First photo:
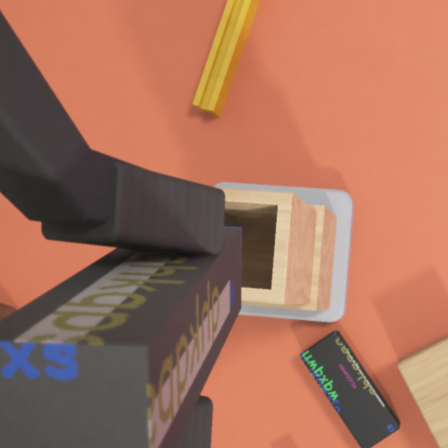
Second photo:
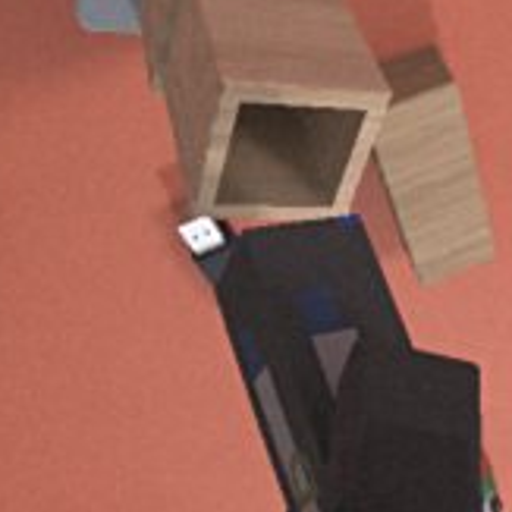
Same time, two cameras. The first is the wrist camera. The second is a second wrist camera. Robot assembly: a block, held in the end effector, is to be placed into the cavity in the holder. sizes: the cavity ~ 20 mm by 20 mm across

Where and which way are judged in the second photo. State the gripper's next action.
Tilt the block's rear end 18° towards the camera, pivoting on its tip. Shift the block 5.1 mm right and 4.2 mm towards the camera. Then push it straight in.
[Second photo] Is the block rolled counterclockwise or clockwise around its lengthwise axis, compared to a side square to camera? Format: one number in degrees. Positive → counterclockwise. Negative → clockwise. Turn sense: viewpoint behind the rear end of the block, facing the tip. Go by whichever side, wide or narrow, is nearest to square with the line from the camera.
-25
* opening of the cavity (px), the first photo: [233, 244]
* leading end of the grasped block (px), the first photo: [199, 266]
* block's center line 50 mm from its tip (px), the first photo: [130, 345]
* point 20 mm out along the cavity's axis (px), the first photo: [204, 236]
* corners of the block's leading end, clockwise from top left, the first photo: [156, 223], [241, 227], [241, 307], [159, 304]
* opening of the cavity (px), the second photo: [288, 158]
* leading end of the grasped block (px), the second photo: [284, 252]
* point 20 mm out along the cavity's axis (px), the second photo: [322, 251]
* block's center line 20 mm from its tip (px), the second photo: [329, 377]
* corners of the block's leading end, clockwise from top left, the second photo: [242, 227], [359, 212], [319, 272], [213, 289]
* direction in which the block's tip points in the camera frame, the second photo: [-0.38, -0.83, 0.41]
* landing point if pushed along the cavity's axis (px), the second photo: [263, 187]
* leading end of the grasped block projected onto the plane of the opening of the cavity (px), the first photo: [220, 269]
